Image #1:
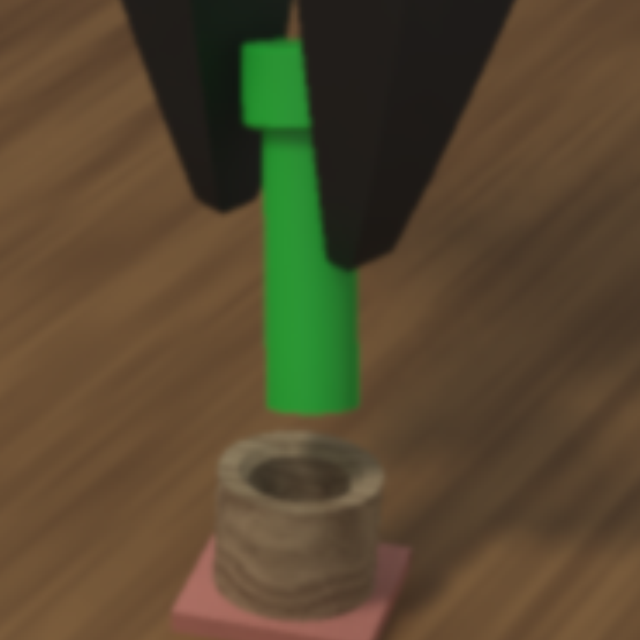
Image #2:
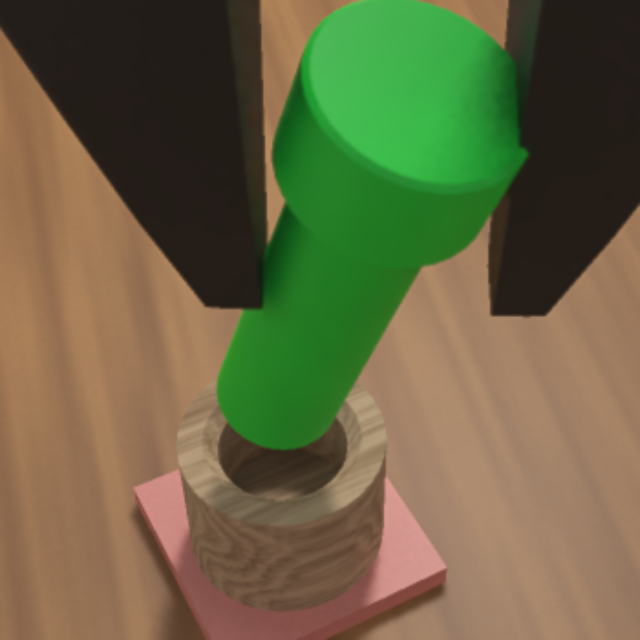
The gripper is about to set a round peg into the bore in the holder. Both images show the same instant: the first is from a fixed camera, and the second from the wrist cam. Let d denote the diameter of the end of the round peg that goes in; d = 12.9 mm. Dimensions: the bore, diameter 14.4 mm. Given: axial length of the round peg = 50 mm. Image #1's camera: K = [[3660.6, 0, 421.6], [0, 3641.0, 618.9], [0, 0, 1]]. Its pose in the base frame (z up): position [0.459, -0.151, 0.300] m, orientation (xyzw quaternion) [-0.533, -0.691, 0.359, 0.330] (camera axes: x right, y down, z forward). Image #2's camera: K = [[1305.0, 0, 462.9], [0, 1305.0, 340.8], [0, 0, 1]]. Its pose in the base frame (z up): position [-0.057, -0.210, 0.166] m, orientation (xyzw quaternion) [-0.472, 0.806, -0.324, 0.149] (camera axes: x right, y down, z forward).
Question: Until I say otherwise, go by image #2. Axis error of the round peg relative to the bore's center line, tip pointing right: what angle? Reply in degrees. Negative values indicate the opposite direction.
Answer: -13.9

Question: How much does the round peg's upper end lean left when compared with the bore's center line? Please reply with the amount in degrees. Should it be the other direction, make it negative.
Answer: -13.9

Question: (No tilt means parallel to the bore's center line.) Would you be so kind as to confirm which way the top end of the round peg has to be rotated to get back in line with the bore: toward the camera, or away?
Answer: Away

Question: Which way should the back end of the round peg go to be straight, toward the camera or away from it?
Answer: Away from the camera, by 12.9°.

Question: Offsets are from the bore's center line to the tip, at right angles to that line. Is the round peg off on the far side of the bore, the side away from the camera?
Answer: No

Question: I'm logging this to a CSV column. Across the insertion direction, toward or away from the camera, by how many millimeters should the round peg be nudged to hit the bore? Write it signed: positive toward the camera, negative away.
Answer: -2

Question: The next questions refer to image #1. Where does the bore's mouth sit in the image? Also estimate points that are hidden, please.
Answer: [300, 471]

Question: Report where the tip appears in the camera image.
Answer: [312, 405]

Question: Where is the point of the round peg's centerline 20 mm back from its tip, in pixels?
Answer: [311, 262]

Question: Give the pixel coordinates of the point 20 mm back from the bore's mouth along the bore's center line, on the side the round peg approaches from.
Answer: [309, 344]

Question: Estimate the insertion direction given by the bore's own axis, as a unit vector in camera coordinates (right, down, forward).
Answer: [-0.07, 0.85, 0.52]

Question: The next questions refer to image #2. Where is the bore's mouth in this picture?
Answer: [282, 438]

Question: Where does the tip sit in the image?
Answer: [278, 393]

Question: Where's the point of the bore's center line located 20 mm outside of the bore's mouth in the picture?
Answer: [274, 315]

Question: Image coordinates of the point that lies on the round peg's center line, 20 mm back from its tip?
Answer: [324, 295]

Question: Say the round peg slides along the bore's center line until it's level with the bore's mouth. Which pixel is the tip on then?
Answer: [281, 449]

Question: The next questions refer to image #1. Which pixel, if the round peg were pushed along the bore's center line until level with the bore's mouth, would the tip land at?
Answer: [308, 467]

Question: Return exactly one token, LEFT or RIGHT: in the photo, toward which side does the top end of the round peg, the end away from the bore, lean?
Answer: LEFT

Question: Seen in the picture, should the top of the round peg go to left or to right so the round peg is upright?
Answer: right
